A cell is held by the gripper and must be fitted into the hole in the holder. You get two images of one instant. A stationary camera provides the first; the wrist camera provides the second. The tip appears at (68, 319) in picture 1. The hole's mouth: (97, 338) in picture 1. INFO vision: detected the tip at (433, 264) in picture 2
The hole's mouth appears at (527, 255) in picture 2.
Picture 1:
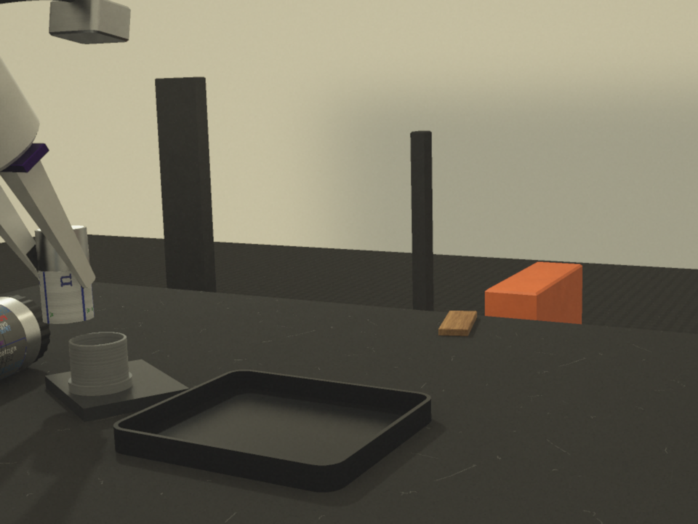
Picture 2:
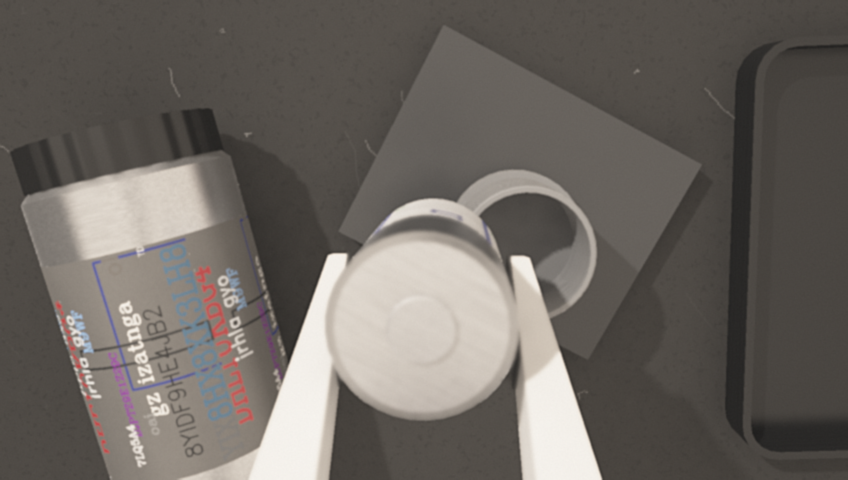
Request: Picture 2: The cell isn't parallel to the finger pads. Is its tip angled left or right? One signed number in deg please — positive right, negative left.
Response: 2.2
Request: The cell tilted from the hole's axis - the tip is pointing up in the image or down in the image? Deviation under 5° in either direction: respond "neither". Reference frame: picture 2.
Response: neither
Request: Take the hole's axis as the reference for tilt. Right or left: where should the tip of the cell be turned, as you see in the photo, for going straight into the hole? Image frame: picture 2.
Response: left
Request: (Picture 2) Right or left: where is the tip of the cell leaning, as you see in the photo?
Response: right
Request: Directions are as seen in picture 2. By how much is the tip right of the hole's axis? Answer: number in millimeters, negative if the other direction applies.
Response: -25
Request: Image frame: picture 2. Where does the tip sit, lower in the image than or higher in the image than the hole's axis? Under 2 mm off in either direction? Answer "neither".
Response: neither
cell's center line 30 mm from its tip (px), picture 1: (64, 274)
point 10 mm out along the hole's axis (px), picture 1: (96, 323)
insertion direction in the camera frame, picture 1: [0.03, 0.99, 0.17]
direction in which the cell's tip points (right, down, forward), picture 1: [0.05, 0.99, 0.13]
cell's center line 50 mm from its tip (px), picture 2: (424, 312)
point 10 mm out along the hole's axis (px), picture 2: (532, 262)
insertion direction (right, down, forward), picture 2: [0.01, -0.16, 0.99]
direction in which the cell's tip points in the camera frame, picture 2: [0.05, -0.14, 0.99]
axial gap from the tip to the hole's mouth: 11 mm
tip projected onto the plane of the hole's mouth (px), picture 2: (433, 256)
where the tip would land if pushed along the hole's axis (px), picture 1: (70, 334)
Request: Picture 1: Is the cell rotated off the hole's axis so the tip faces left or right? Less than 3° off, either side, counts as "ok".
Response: ok
